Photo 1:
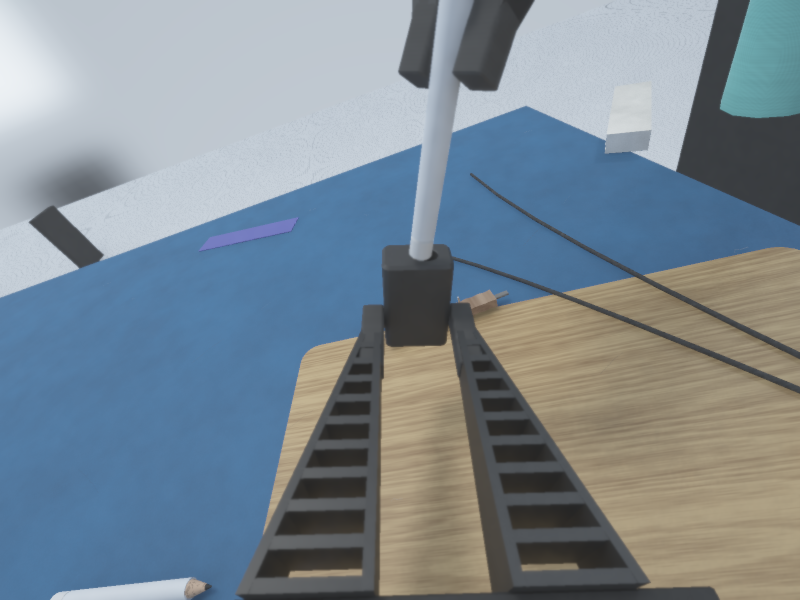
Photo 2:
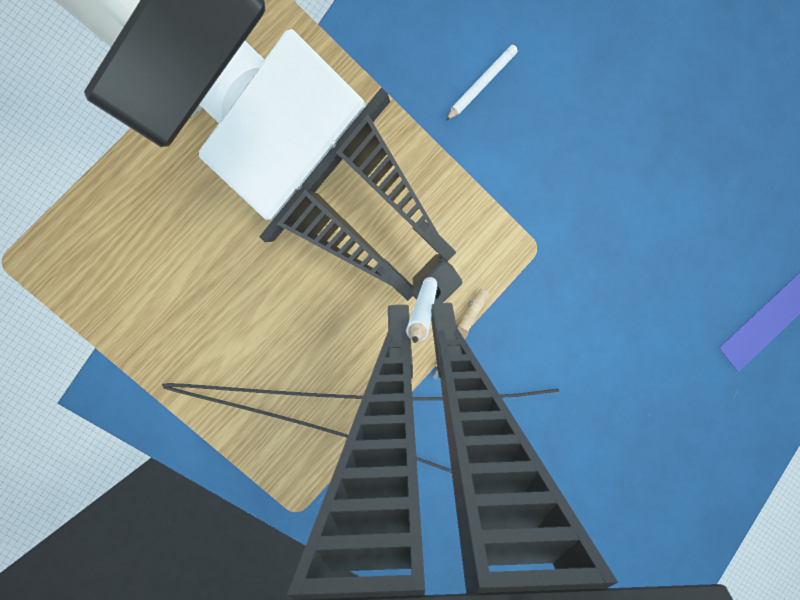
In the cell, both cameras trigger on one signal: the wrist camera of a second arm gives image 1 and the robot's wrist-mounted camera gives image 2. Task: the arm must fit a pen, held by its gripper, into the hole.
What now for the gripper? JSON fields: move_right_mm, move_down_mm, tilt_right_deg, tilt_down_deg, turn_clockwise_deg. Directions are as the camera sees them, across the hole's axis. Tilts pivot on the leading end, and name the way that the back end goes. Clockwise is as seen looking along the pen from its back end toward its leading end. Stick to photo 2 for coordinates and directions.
{"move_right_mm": 1.8, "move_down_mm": 6.0, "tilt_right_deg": 6, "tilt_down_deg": -1, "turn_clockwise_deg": 0}
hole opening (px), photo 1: (426, 254)
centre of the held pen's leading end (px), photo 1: (420, 255)
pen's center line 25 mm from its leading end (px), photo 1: (429, 193)
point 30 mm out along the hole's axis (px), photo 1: (429, 178)
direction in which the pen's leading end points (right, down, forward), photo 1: [-0.08, 0.75, 0.66]
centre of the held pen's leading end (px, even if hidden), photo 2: (430, 283)
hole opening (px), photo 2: (432, 292)
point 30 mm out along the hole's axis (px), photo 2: (436, 306)
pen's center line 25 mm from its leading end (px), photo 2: (427, 294)
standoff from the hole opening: 3 mm
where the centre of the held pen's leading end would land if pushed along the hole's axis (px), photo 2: (429, 282)
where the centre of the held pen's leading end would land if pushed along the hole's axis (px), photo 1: (419, 261)
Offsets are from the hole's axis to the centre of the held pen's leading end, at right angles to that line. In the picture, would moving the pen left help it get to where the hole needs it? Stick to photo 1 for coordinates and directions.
No
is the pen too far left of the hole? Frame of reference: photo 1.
yes
